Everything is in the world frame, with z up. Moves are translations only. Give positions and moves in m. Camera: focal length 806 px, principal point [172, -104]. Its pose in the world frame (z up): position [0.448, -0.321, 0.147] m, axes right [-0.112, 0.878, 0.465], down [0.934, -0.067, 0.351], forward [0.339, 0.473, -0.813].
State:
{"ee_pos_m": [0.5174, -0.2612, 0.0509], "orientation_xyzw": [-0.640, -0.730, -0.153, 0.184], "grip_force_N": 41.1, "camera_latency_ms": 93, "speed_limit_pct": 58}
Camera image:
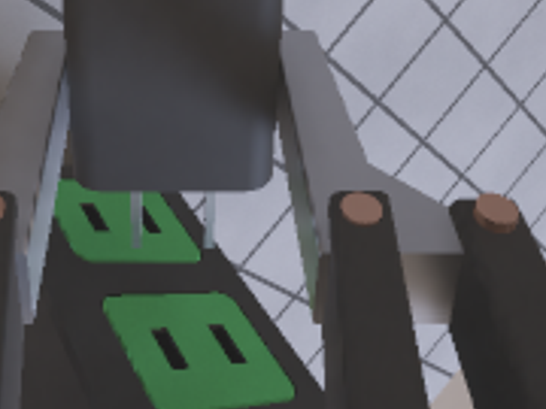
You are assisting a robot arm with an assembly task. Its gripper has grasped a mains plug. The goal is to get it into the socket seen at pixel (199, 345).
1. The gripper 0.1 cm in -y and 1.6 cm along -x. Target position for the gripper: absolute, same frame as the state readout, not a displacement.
[0.5014, -0.2622, 0.0509]
